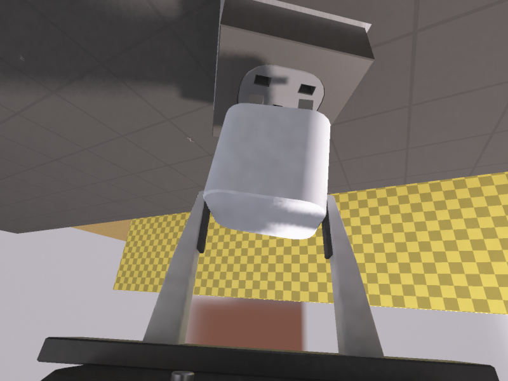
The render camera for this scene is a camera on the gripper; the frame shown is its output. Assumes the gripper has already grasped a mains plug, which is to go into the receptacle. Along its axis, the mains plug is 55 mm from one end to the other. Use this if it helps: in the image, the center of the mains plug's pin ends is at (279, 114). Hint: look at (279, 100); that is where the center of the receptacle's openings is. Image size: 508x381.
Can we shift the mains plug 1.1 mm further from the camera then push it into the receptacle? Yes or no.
No. Tilt the mains plug's tail end 7 deg to the right and 3 deg nearer to the camera, pivoting on its leading end. Turn it 13 deg clockwise, as seen from its tail end. Then make that move, and guide it straight in.
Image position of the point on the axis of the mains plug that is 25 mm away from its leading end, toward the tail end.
(272, 157)
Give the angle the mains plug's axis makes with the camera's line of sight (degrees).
47
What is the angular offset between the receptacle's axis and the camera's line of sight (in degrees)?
41
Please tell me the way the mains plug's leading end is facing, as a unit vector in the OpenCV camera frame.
[0.17, -0.89, 0.43]
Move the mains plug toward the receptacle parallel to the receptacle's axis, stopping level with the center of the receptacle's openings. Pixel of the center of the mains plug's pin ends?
(279, 99)
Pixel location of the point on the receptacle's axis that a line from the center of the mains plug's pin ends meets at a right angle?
(279, 116)
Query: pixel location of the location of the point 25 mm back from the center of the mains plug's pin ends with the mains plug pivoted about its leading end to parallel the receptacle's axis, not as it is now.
(280, 155)
